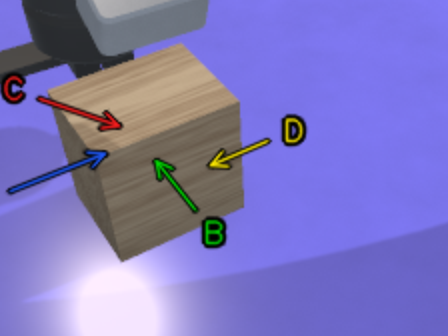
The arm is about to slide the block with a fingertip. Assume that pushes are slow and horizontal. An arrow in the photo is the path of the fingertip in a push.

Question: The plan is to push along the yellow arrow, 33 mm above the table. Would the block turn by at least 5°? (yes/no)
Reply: yes
